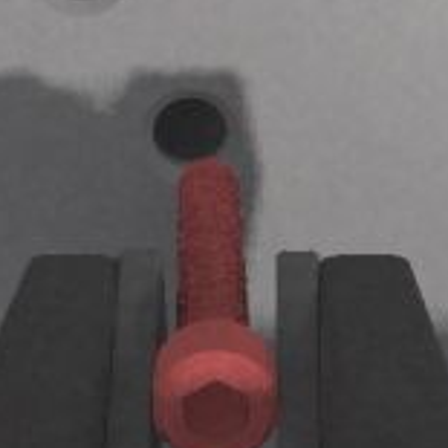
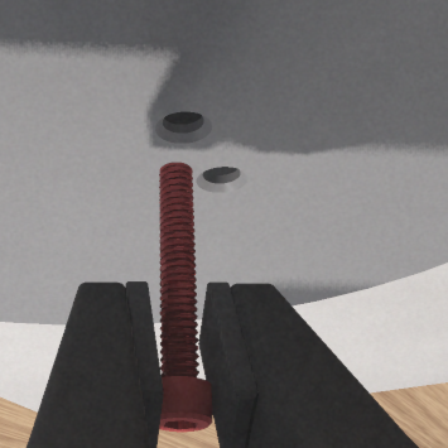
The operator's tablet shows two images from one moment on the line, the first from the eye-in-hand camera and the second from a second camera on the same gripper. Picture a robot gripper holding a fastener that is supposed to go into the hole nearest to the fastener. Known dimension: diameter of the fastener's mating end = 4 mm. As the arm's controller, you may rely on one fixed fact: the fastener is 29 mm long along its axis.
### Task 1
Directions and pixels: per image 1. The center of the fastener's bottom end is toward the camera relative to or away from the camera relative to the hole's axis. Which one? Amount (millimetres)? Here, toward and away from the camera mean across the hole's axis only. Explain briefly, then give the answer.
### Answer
Image 1: tip at [208, 186], hole at [190, 137]
Image 2: tip at [175, 170], hole at [183, 128]
Let g be the gap along the axis, d the offset away from image 1's camera, and s the offset to the right in image 1
s ≈ 1.4 mm
In image 1 it looks 3.0 mm out along the axis: 0.35 g + 0.93 d - 0.01 s = 3.0
In image 2 it looks 4.8 mm out along the axis: 0.83 g - 0.54 d - 0.13 s = 4.8
Solving: g = 6.5 mm, d = 0.8 mm
Answer: 0.8 mm away

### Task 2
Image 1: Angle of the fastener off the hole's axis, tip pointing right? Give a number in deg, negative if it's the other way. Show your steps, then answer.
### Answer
Tip at [208, 186]
20 mm back along its center line: [213, 329]
If it were straight, that would be at [203, 328]
The difference has a component of 9.7 px right
At about 18.74 px/mm, that's 9.7 / 18.74 = 0.5 mm
Its rear end leans asin(0.5 / 20) = 1° that way, so its tip points left
Answer: -1
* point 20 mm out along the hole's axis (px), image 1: [181, 263]
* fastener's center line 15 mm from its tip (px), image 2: [178, 291]
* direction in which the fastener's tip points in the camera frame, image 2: [0.03, -0.84, 0.54]
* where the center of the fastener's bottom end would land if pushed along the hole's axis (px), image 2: [173, 123]
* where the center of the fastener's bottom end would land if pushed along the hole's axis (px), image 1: [210, 149]
